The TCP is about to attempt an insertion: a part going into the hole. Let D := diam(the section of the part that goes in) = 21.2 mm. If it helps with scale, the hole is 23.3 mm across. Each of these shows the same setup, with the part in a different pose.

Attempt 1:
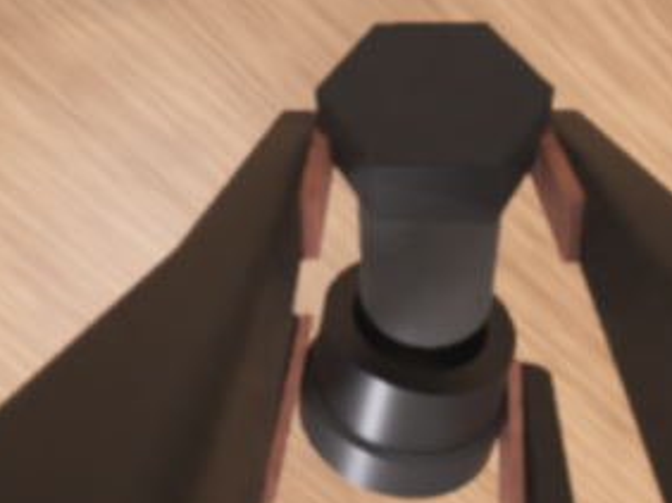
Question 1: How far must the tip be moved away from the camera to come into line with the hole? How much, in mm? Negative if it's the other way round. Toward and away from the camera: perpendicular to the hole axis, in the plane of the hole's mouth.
2.8
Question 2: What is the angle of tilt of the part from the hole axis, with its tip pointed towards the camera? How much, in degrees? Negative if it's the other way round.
-15
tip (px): (426, 288)

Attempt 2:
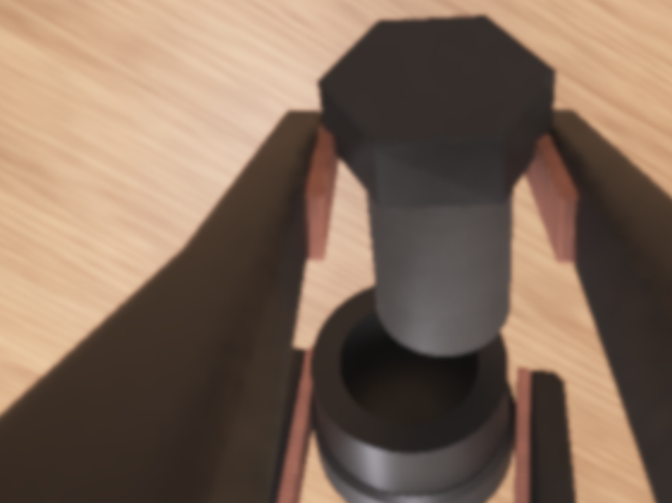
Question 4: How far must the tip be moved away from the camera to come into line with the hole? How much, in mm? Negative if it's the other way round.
-2.0
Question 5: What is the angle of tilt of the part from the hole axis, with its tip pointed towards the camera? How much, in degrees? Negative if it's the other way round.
4
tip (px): (443, 299)

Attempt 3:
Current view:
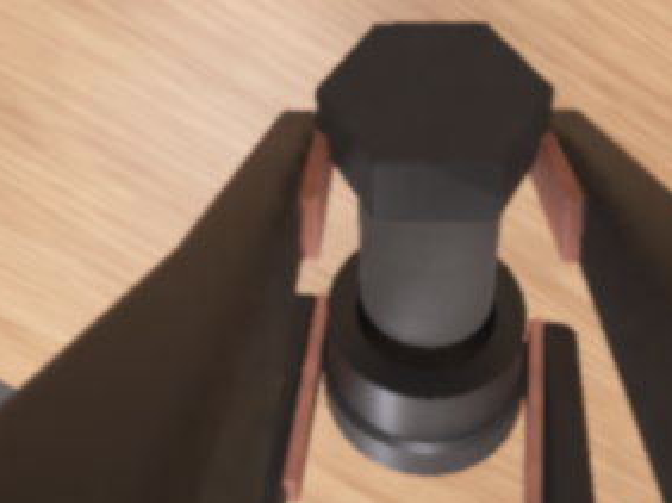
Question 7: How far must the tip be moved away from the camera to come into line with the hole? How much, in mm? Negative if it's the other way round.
0.0
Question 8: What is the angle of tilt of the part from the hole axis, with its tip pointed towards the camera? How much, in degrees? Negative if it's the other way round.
0
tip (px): (426, 288)

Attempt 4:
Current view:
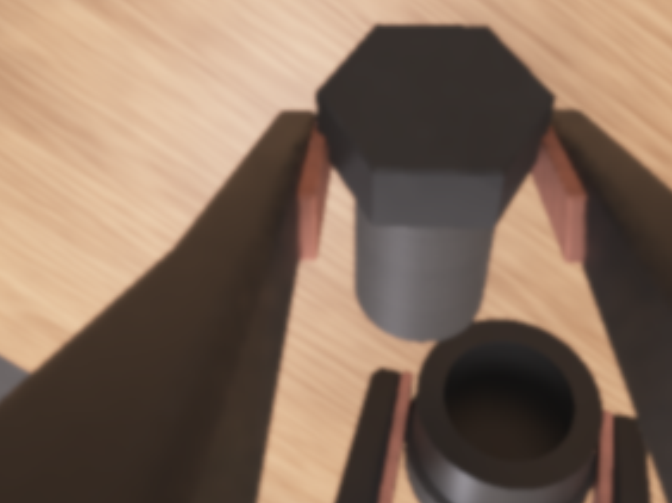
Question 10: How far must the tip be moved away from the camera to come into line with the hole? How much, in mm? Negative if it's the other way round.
-0.9
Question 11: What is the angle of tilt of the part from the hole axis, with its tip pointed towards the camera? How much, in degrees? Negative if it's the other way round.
-2
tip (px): (418, 284)

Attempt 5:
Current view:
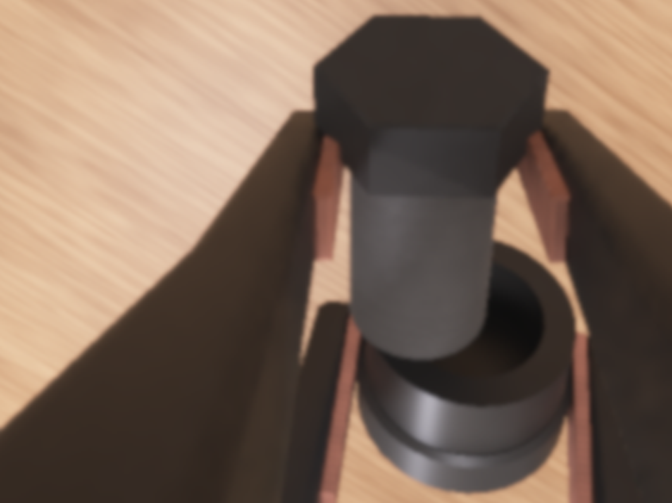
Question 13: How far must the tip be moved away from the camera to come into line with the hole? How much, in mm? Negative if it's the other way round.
2.1
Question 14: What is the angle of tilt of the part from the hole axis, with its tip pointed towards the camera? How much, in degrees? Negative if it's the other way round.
6
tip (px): (416, 305)

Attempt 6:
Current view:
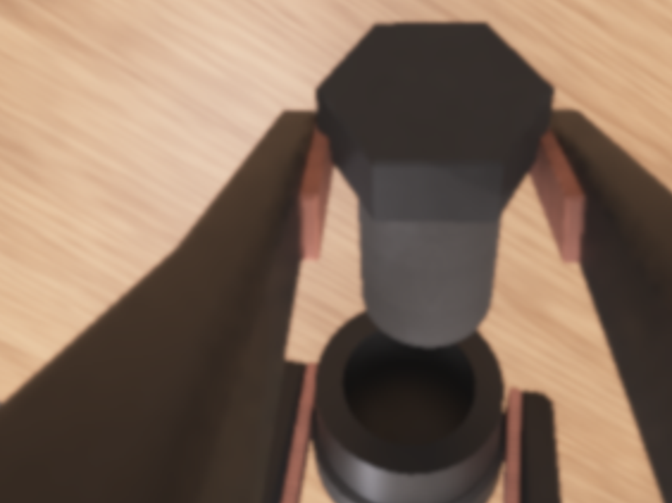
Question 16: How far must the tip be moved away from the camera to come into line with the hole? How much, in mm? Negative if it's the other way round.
-4.0
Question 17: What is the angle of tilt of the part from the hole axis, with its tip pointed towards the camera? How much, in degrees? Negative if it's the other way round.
0
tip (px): (426, 288)

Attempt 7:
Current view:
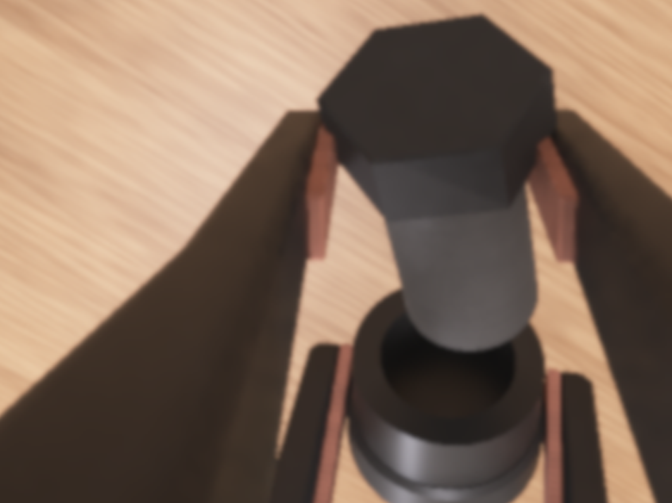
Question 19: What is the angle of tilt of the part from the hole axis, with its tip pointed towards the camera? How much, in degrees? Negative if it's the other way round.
-2
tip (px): (471, 292)

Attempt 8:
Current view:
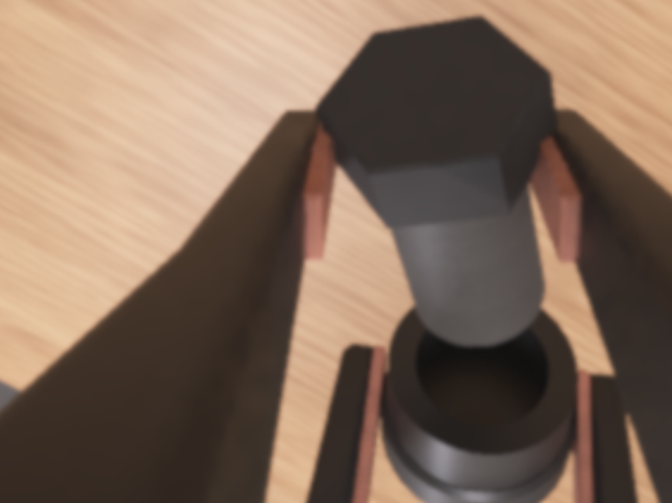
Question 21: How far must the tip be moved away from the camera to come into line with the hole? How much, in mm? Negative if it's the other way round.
-0.5
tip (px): (478, 287)
